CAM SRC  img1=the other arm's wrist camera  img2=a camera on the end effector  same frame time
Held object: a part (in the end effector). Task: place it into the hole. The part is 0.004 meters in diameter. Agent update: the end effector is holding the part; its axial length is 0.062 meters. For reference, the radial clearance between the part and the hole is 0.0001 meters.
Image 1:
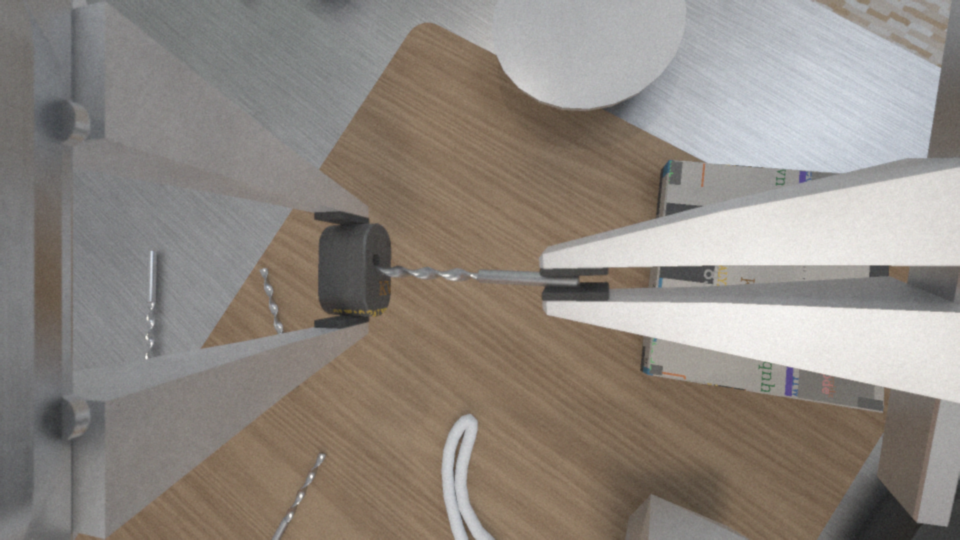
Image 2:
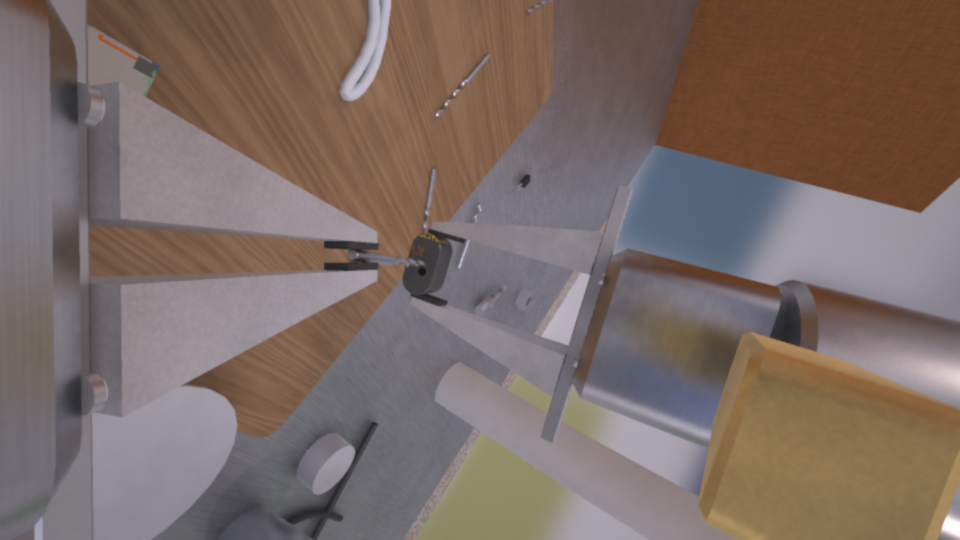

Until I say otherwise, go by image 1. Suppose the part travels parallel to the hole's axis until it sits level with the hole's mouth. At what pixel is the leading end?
[376, 270]

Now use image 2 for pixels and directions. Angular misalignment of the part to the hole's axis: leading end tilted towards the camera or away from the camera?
away

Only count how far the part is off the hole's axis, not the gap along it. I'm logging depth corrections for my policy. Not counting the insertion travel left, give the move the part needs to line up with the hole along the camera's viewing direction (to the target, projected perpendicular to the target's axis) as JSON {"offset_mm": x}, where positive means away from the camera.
{"offset_mm": 1.0}

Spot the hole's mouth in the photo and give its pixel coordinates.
[422, 271]

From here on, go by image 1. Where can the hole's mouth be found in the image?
[376, 260]

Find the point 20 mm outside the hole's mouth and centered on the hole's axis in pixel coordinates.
[433, 259]

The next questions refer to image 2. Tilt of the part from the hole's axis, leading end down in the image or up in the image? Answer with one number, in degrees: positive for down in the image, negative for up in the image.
2

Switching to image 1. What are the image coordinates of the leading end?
[378, 270]

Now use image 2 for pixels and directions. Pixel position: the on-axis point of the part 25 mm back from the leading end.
[401, 261]

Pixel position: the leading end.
[423, 264]

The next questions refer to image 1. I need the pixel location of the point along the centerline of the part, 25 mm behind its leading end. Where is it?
[450, 274]

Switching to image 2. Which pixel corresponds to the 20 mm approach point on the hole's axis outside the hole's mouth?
[403, 271]

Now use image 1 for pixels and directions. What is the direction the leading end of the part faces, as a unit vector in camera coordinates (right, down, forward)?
[-0.94, -0.04, 0.35]

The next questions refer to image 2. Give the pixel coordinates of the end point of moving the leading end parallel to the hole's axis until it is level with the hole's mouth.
[424, 264]

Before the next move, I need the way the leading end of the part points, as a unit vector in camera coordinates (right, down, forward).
[0.22, 0.04, 0.97]

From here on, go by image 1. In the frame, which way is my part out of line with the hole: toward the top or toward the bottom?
bottom

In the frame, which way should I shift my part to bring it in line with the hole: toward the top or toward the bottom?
top
